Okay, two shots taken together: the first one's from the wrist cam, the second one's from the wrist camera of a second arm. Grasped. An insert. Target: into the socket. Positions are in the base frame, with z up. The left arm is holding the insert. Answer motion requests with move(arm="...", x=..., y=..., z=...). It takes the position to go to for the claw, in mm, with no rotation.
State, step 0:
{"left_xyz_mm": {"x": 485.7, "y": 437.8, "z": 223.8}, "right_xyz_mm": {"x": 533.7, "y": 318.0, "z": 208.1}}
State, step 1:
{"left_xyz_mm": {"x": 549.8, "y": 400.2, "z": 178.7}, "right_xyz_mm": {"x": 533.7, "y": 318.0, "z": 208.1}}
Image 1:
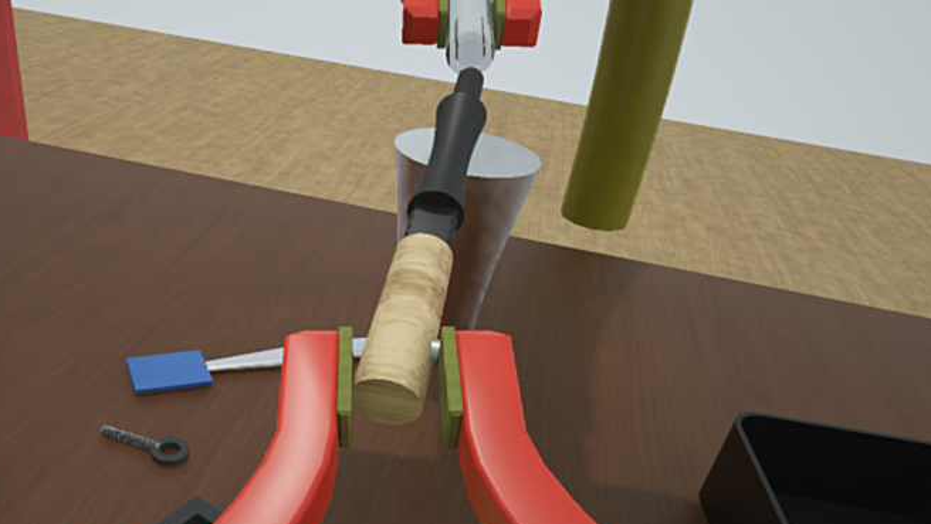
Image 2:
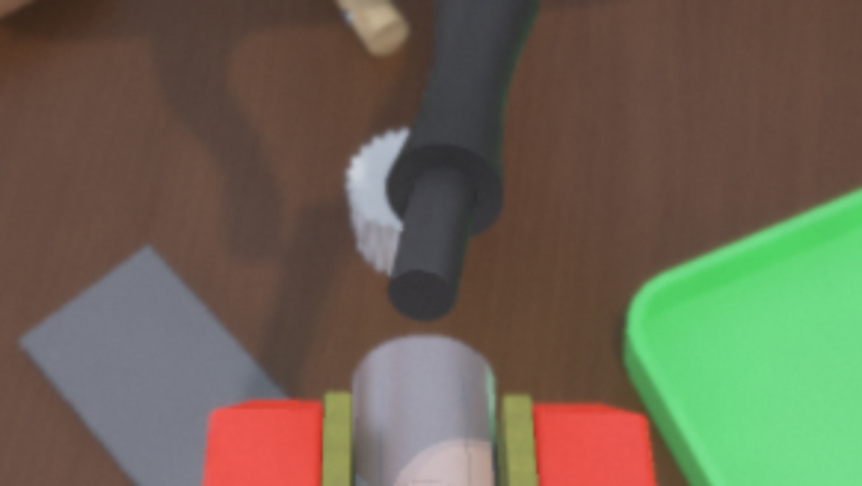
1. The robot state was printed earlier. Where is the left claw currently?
{"x": 549.8, "y": 400.2, "z": 178.7}

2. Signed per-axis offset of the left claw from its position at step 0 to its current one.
{"x": 64.1, "y": -37.6, "z": -45.1}
